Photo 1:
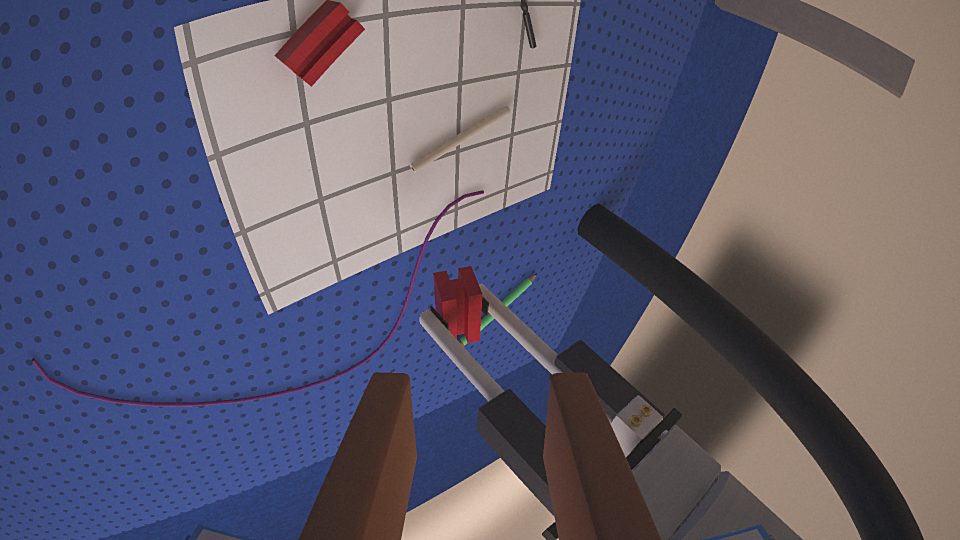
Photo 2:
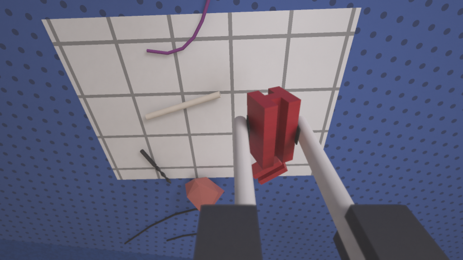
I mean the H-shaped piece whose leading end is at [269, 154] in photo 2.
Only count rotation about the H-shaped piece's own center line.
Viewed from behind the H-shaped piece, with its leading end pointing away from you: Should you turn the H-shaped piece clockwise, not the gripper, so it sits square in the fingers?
yes
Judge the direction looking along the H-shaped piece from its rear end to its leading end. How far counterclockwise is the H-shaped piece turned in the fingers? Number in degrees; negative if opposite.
+21
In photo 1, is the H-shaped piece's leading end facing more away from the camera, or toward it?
toward
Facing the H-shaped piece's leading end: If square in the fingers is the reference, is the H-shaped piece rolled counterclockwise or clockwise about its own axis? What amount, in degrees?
21° clockwise
